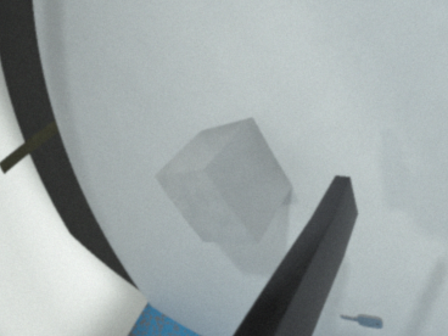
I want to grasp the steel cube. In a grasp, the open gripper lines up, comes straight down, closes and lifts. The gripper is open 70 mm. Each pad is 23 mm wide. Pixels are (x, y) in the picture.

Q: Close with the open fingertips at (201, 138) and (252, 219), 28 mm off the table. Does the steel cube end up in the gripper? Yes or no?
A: Yes
